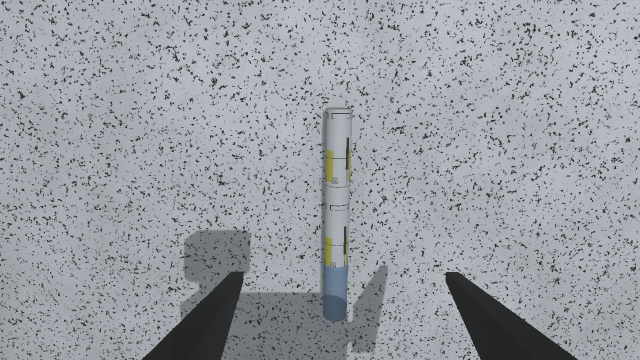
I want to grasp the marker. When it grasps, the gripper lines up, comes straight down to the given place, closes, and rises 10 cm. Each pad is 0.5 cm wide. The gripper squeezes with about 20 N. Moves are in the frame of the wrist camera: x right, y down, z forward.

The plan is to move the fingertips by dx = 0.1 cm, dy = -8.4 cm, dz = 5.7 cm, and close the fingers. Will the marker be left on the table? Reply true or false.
false

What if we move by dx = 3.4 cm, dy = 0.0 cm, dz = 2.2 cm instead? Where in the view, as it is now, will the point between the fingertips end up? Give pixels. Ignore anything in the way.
[408, 264]

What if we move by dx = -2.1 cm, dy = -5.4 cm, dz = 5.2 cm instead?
[302, 160]
